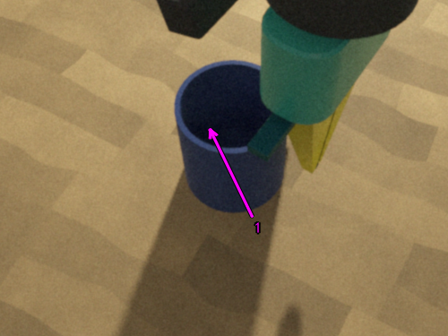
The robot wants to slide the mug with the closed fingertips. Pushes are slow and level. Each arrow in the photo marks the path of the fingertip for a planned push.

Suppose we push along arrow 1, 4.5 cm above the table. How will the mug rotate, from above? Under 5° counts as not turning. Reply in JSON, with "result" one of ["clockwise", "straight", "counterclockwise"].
{"result": "clockwise"}
